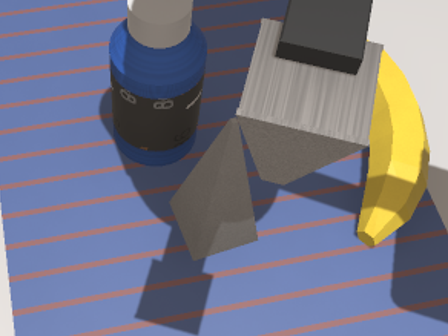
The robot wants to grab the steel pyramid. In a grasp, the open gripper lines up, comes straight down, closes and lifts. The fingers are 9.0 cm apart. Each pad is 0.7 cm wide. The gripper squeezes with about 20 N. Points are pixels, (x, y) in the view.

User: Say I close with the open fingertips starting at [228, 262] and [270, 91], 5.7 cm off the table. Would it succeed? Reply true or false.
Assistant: false
